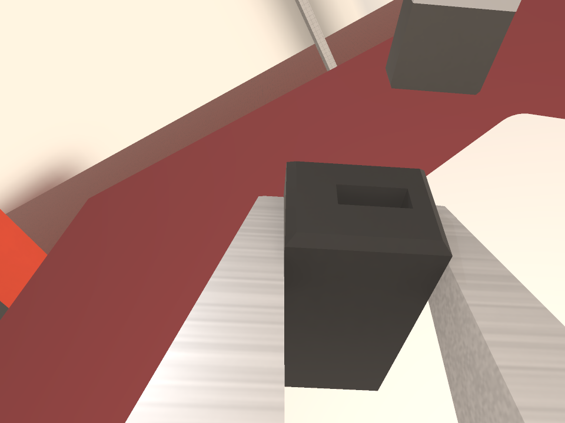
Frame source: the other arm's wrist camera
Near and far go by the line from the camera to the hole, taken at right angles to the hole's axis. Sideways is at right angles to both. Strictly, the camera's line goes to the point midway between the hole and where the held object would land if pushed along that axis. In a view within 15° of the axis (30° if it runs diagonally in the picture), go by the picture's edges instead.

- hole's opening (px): (373, 196)
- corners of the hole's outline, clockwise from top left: (336, 184), (407, 188), (413, 208), (338, 204)
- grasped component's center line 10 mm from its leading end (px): (451, 22)
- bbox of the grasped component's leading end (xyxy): [386, 72, 475, 94]
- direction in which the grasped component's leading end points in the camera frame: [-0.07, 0.70, 0.71]
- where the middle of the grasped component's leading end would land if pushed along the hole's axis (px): (394, 190)

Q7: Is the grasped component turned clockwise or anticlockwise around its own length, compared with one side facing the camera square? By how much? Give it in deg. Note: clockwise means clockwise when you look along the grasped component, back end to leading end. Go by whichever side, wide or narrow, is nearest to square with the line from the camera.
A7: 22° anticlockwise

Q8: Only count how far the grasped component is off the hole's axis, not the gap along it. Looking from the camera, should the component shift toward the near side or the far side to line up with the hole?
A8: Near side

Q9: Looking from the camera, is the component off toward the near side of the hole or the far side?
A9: Far side

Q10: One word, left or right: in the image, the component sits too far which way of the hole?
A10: right

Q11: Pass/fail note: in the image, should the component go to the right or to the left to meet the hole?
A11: To the left

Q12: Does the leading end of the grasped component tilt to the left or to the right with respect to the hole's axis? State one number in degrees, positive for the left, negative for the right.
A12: 1

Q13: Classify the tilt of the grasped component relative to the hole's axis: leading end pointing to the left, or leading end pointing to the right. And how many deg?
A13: 1° left

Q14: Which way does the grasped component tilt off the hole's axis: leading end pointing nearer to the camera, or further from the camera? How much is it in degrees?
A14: 0°

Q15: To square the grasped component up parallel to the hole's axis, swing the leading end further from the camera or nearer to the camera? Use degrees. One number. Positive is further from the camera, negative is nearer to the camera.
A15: 0
